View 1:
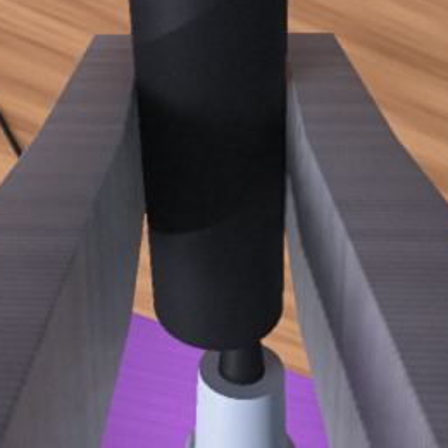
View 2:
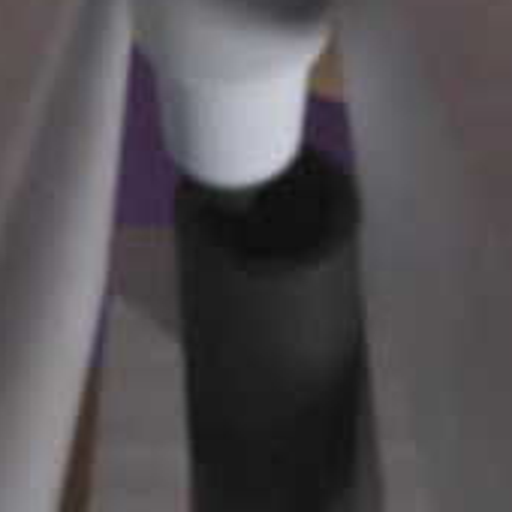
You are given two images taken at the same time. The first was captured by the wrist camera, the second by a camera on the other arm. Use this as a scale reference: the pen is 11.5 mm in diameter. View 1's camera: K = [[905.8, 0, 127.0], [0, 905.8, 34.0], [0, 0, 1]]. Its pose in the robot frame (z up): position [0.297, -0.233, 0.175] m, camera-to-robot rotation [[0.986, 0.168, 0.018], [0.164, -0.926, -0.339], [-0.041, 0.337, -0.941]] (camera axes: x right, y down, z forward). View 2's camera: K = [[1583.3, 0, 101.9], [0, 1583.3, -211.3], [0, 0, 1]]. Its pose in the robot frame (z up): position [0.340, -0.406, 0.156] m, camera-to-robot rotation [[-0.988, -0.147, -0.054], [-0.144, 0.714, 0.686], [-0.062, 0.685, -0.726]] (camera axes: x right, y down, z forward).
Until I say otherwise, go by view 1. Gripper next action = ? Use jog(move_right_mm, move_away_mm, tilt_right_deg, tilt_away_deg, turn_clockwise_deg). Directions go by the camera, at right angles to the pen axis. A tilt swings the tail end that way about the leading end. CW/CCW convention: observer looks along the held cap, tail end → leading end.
jog(2.8, 0.2, 1, 8, 0)
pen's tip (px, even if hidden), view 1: (241, 310)
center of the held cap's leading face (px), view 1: (218, 301)
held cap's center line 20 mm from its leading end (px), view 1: (213, 165)
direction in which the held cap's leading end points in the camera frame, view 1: [0.07, 0.87, 0.49]
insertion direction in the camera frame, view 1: [0.04, 0.93, 0.36]
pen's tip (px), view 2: (231, 192)
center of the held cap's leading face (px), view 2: (266, 201)
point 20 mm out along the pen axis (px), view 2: (232, 323)
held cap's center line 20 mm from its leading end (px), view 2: (270, 359)
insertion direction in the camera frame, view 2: [-0.06, -0.75, -0.66]
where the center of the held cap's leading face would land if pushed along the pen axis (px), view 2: (266, 193)
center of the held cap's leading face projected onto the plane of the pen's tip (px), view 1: (218, 310)
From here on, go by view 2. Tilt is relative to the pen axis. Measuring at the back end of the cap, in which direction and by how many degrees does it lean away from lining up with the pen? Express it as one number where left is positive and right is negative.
-2°
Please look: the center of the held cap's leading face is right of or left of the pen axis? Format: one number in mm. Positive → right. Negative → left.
+3
